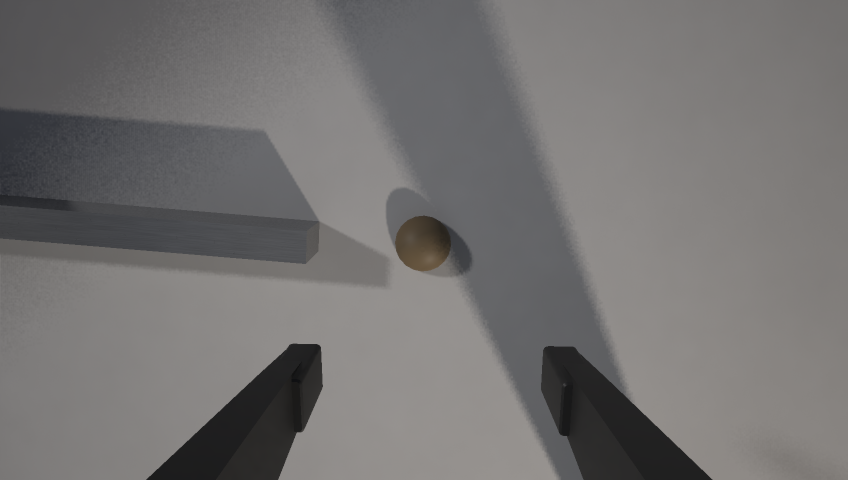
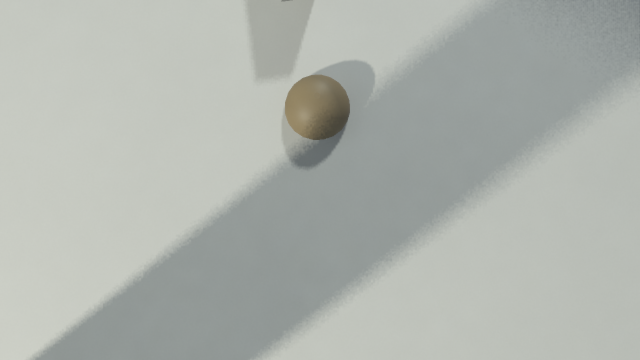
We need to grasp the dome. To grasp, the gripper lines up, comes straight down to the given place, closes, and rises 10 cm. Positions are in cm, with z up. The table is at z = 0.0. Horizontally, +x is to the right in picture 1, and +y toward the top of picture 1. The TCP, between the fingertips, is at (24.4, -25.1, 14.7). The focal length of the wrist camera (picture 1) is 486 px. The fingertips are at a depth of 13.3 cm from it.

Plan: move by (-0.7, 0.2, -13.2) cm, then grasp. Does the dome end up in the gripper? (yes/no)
no

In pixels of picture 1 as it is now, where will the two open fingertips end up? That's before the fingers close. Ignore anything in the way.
(364, 249) and (475, 249)

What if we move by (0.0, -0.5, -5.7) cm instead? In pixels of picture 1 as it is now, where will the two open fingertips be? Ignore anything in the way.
(355, 310) and (508, 312)

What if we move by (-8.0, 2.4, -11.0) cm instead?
(208, 215) and (330, 216)
